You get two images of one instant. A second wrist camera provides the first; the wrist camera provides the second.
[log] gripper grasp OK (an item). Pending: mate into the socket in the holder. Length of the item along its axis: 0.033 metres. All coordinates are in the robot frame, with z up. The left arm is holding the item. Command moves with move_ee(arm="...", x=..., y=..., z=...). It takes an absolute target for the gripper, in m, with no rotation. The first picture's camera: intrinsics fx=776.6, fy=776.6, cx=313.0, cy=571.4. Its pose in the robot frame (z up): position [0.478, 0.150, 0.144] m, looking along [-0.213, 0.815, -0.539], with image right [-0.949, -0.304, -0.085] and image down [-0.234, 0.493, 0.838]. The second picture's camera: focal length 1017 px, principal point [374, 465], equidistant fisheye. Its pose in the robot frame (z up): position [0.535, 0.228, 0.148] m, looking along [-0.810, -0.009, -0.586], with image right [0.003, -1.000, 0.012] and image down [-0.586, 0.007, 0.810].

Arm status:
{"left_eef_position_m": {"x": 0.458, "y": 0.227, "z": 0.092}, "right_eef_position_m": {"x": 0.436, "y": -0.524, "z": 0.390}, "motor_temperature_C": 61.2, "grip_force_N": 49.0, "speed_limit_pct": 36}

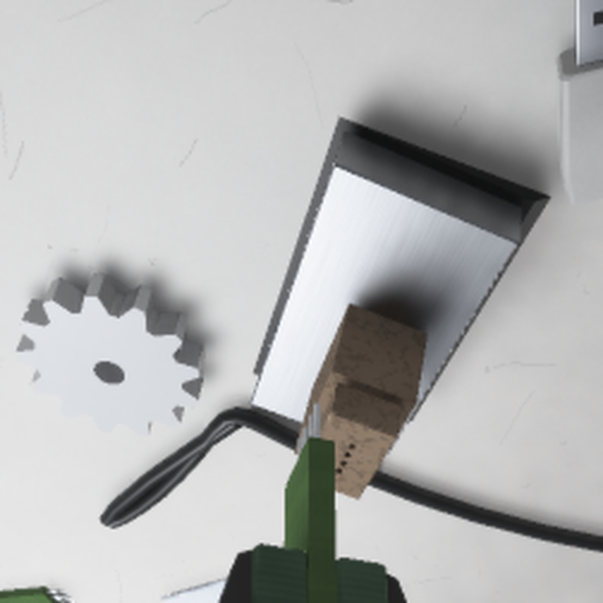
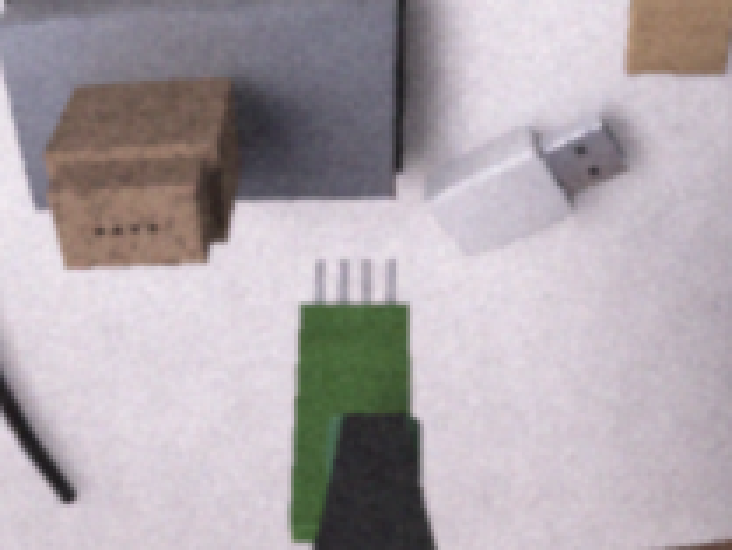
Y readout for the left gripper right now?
0.227
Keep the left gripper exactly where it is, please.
move_ee(arm="left", x=0.458, y=0.227, z=0.092)
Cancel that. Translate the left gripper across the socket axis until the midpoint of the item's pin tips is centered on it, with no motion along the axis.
move_ee(arm="left", x=0.445, y=0.259, z=0.093)
